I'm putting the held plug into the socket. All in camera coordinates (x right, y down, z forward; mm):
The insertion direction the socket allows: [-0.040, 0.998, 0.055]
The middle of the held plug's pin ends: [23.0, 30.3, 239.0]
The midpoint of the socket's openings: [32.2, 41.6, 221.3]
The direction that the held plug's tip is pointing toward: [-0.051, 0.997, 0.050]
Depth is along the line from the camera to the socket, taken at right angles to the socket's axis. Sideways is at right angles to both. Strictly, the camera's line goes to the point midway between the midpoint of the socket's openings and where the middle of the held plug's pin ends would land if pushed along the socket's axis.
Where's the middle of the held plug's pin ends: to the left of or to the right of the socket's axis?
left
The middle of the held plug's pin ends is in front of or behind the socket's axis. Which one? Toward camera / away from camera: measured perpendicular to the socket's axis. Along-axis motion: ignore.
behind
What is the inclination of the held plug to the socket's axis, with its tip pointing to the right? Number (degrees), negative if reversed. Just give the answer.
-0.6
